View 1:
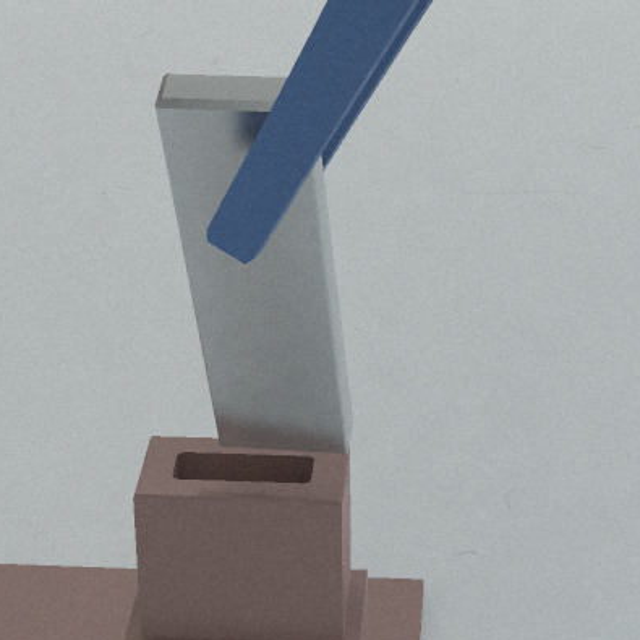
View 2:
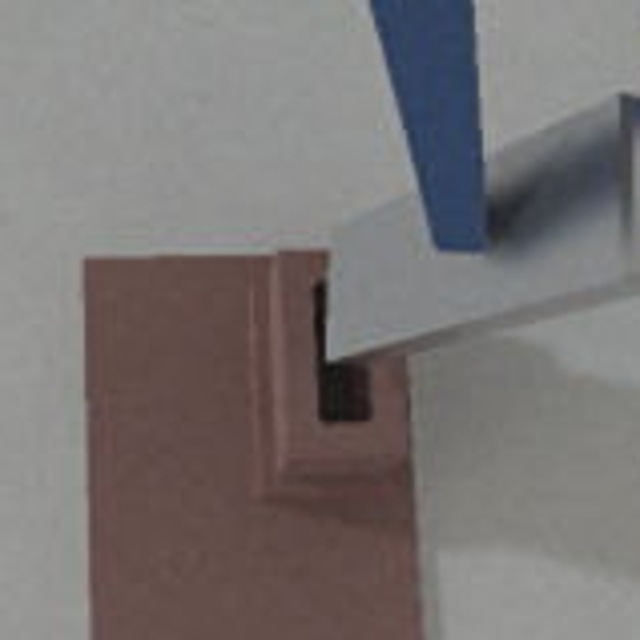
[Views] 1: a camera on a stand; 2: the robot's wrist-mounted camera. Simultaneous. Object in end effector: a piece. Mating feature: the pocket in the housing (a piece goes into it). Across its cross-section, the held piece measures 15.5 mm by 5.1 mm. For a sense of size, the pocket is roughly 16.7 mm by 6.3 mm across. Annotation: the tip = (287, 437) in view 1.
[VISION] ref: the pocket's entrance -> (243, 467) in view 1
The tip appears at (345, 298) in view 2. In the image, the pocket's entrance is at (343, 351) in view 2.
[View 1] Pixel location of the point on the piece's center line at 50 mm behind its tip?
(238, 126)
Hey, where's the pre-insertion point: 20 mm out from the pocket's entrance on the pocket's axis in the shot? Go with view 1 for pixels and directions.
(238, 319)
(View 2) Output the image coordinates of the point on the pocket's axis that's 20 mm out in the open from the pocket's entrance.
(362, 317)
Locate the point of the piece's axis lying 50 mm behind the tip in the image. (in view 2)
(611, 202)
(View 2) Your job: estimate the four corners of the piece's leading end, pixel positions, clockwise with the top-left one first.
(331, 232), (364, 238), (359, 363), (325, 360)
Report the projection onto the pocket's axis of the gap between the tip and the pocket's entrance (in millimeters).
4.4 mm
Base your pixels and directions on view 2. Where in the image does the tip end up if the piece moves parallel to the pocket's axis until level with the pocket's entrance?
(341, 306)
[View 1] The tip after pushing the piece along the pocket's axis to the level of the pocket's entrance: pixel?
(288, 469)
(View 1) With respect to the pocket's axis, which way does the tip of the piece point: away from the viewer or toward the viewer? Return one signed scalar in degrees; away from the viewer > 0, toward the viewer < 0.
20
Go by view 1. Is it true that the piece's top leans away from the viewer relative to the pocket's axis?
no
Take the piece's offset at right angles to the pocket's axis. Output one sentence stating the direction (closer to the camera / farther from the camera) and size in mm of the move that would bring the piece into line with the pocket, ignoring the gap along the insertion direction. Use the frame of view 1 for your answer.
Move it 0.7 mm farther from the camera.
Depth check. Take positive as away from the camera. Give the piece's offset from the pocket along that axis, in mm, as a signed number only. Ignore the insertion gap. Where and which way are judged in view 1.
-0.7
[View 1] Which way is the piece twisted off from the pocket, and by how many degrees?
Clockwise, 5°
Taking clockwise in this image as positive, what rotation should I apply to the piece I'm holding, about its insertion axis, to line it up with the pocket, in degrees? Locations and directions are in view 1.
-5°
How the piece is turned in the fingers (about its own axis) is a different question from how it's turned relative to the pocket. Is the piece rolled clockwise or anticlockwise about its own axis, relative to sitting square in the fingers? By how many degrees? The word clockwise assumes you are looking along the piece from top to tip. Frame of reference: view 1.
clockwise, 1 deg
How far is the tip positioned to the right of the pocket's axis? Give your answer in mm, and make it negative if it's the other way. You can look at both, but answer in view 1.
5.3
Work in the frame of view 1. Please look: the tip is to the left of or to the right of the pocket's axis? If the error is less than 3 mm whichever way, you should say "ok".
right
